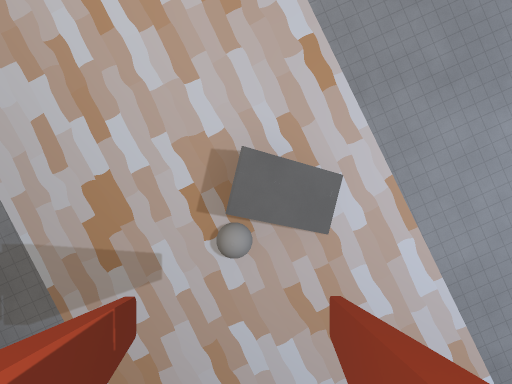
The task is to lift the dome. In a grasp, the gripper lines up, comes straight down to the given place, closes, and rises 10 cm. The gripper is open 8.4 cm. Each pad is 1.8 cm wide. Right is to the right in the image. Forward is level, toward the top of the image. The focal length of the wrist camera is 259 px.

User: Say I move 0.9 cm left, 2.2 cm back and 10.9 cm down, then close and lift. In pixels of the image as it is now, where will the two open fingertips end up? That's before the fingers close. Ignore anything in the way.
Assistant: (184, 277) and (282, 276)

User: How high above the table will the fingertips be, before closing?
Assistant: 0.6 cm

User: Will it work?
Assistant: No.

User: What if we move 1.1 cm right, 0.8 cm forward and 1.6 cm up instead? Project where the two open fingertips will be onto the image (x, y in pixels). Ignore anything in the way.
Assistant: (147, 316) and (372, 316)

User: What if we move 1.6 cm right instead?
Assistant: (174, 315) and (367, 315)
